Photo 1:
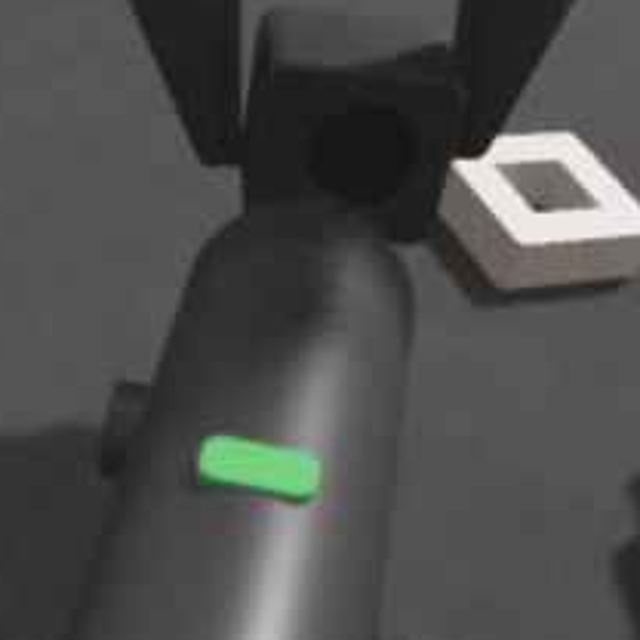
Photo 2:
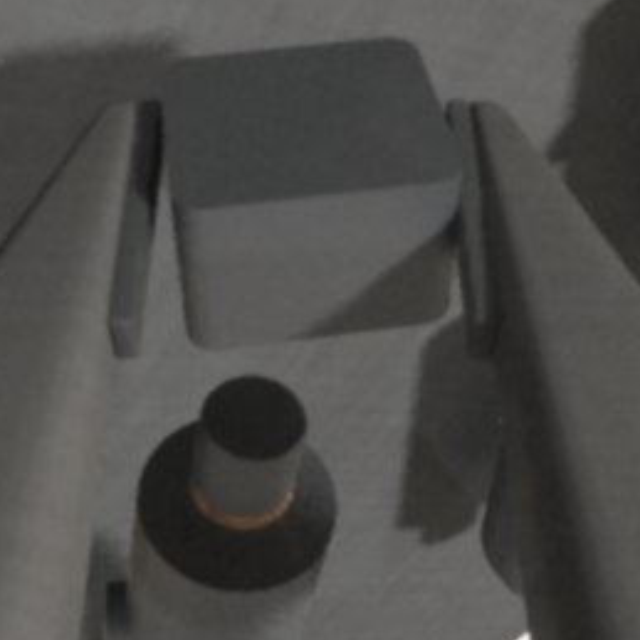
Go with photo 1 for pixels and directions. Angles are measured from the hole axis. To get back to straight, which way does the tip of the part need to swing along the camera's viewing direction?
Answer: Toward the camera
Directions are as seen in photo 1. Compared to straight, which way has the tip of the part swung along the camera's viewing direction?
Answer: Away from the camera
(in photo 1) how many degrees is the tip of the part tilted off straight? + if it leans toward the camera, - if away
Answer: -3°
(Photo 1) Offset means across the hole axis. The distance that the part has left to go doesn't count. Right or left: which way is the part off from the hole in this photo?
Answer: It's off to the left.
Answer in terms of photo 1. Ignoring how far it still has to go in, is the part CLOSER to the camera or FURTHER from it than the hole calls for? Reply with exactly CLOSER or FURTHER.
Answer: CLOSER
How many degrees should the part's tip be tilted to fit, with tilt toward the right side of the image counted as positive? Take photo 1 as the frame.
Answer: -9°
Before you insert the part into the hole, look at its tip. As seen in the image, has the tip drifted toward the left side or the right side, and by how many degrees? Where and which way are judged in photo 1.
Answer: The right side, 9 degrees
